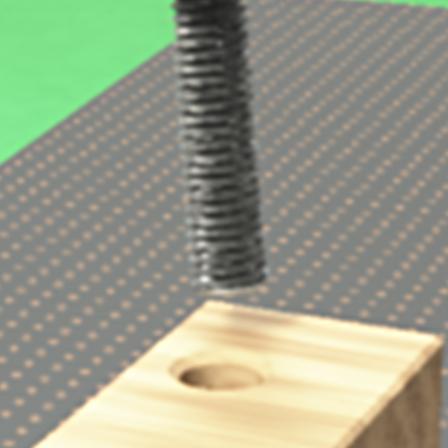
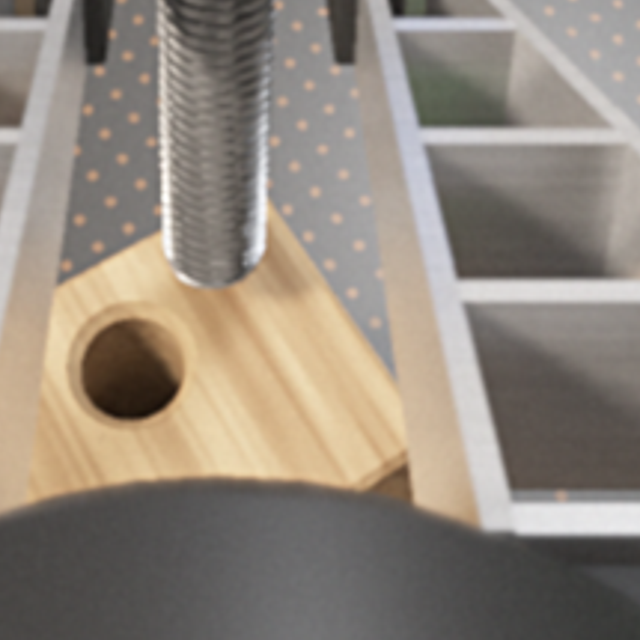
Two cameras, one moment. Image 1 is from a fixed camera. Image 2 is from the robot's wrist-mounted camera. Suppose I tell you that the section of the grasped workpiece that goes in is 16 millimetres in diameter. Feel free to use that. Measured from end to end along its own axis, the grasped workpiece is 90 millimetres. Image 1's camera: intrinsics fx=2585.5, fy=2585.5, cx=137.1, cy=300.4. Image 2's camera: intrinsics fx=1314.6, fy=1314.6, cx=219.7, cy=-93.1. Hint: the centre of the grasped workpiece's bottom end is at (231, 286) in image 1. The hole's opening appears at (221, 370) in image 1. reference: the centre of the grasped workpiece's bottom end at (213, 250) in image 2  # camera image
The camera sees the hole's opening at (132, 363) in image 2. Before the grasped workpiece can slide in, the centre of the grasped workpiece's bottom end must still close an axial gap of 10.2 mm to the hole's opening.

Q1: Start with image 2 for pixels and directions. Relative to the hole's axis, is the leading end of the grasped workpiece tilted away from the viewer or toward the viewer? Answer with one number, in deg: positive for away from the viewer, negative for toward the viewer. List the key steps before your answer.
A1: If it were straight, the grasped workpiece would be seen about 27° from end-on
It's seen about 35° from end-on
Its rear end leans 35 - 27 = 8° away from the viewer, so its leading end points toward the viewer
Answer: -8
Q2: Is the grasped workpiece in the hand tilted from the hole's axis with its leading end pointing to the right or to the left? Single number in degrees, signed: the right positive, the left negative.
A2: -2
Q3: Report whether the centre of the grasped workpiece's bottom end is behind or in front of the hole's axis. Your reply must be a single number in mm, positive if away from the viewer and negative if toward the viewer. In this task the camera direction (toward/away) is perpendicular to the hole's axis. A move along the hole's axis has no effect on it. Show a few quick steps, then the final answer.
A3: Image 2: leading end at (213, 250), hole at (132, 363)
Image 1: leading end at (231, 286), hole at (221, 370)
Let g be the gap along the axis, d the offset away from image 2's camera, and s the offset to the right in image 2
s ≈ 14.0 mm
In image 2 it looks 15.0 mm out along the axis: 0.38 g + 0.92 d - 0.08 s = 15.0
In image 1 it looks 16.9 mm out along the axis: 0.92 g + 0.3 d + 0.25 s = 16.9
Solving: g = 10.2 mm, d = 13.3 mm
Answer: +13.3
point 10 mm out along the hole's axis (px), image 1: (221, 323)
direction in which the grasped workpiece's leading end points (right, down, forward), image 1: [0.09, 0.97, 0.24]
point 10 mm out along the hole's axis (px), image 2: (129, 337)
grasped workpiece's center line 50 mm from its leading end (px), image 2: (217, 29)
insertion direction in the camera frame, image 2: [0.00, 0.66, 0.75]
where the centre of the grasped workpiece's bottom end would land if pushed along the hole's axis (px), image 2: (213, 278)
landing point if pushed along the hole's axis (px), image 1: (231, 333)
